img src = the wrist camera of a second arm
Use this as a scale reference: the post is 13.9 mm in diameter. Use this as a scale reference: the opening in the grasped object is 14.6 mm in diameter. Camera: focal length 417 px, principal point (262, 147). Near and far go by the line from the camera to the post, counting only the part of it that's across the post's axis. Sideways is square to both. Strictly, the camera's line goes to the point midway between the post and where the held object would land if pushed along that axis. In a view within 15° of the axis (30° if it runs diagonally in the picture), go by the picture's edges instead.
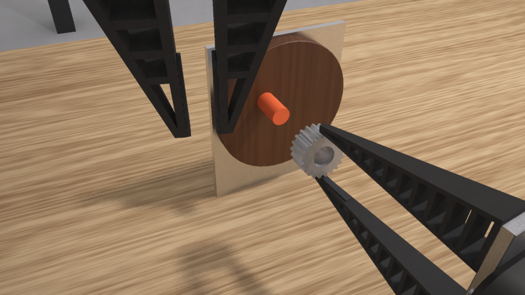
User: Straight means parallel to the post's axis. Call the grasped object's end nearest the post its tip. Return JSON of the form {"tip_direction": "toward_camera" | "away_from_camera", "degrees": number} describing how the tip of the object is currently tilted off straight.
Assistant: {"tip_direction": "away_from_camera", "degrees": 10}
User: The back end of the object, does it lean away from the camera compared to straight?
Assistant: No
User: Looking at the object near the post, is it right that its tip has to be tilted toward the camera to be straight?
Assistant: Yes
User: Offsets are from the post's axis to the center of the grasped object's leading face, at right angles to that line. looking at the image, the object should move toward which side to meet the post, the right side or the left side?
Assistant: the left side
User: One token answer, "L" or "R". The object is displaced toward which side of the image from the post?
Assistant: R
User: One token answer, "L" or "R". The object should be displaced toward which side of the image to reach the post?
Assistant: L
